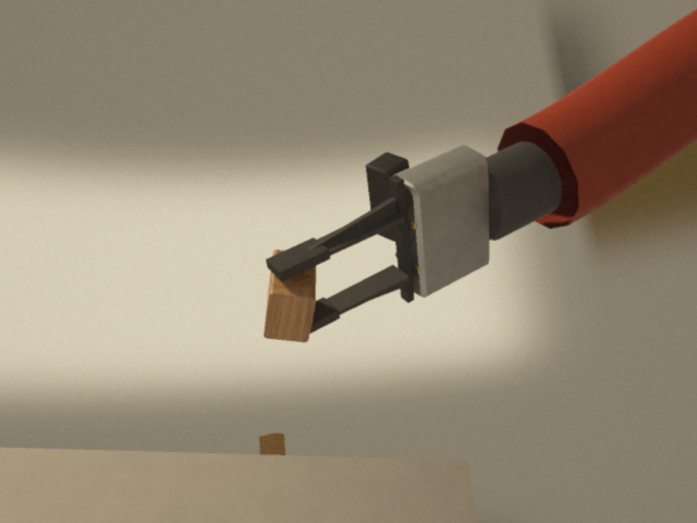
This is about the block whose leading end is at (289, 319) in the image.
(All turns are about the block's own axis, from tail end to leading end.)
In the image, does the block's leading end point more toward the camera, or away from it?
Toward

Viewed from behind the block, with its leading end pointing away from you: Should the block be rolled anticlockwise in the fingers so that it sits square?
No

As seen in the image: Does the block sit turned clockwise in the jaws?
Yes

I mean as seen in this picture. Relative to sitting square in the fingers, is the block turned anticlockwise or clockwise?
Clockwise

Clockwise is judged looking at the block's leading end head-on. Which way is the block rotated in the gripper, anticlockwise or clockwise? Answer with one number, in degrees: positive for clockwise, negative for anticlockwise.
16
